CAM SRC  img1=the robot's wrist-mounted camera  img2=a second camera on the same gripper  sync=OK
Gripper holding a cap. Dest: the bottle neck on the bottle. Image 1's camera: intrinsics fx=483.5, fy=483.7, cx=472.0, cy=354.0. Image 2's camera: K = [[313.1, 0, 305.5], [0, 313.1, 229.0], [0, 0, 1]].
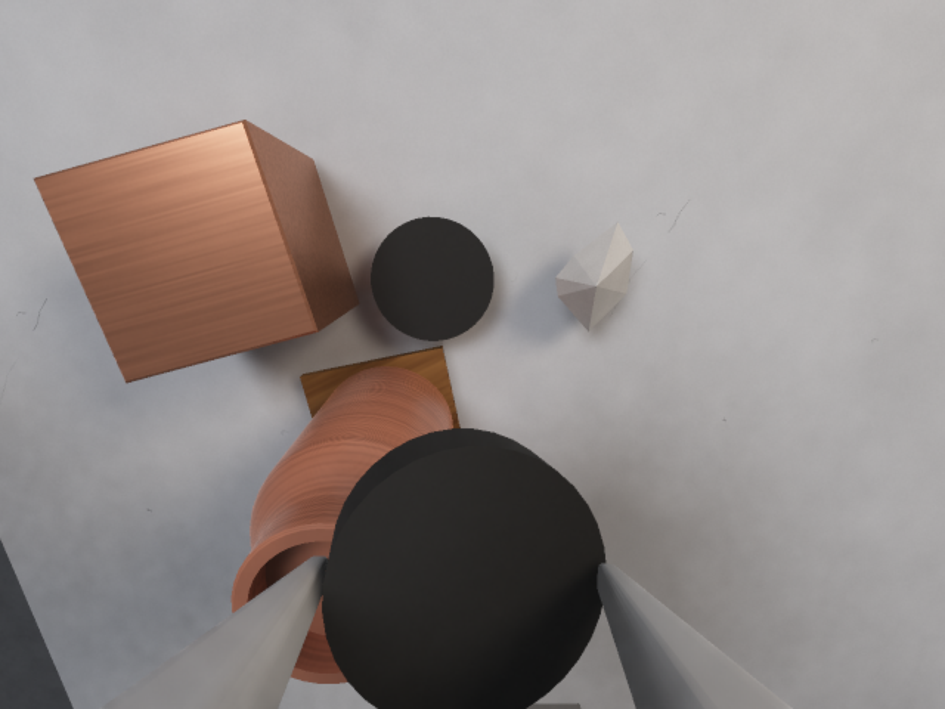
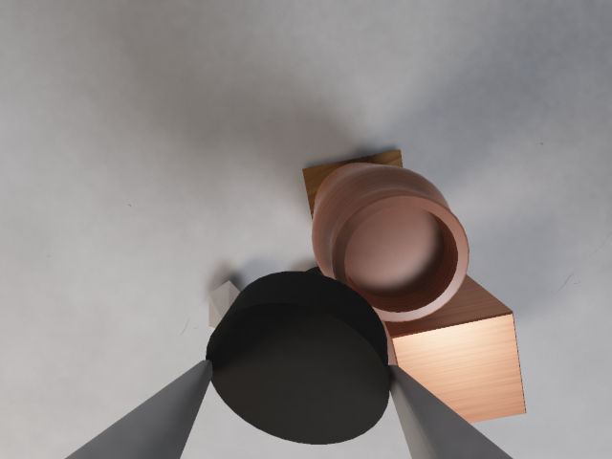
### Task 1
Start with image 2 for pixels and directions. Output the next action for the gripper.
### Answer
Tilt the cap's tail end 11.3° to the right and 7.7° nearer to the camera, pivoting on its leading end. Shift the cap 34.3 mm to the right and 13.9 mm nearer to the camera. Then push it straight on.

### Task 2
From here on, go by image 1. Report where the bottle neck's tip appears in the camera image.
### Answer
(326, 609)

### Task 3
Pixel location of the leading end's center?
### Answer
(457, 549)

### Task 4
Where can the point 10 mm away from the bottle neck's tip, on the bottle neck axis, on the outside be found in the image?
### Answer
(314, 645)

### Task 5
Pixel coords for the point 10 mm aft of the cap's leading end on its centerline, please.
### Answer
(467, 574)

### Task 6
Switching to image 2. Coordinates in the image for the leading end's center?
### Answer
(304, 340)

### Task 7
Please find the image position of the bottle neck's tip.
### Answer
(400, 261)

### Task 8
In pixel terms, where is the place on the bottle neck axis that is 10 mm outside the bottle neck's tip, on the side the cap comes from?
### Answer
(409, 272)

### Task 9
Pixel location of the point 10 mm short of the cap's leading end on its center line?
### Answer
(297, 366)

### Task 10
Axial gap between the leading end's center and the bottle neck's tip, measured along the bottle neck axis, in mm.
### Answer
10.4 mm

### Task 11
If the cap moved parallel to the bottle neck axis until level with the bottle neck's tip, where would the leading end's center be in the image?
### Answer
(306, 322)

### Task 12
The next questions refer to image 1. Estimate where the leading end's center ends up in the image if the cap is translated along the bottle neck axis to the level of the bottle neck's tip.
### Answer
(457, 520)

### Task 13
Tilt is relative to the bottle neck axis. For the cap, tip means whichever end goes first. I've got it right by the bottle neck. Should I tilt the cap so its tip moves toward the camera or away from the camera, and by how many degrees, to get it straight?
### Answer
Tip toward the camera, 11.8°

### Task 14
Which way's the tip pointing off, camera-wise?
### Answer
Away from the camera.
